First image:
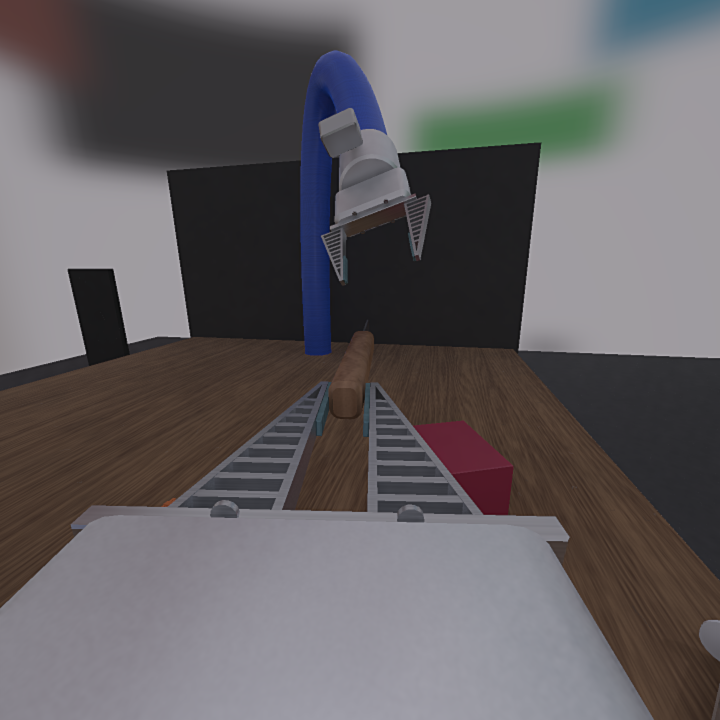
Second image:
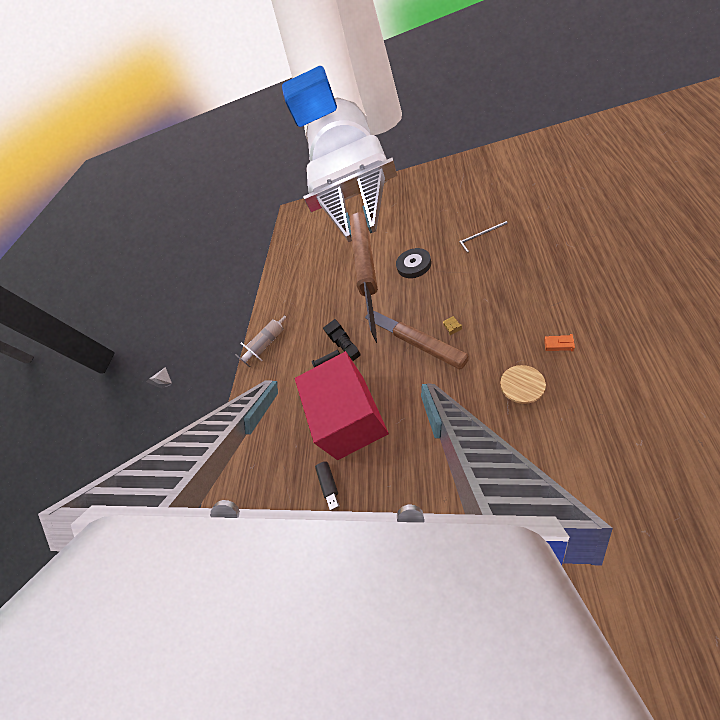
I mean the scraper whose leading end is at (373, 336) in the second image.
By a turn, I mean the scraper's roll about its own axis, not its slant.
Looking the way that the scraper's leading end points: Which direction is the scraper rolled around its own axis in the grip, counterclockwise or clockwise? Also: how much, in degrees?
counterclockwise, 1 degree

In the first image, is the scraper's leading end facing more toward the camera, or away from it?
away

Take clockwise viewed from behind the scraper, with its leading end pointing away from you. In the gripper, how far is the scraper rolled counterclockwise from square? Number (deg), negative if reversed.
+1
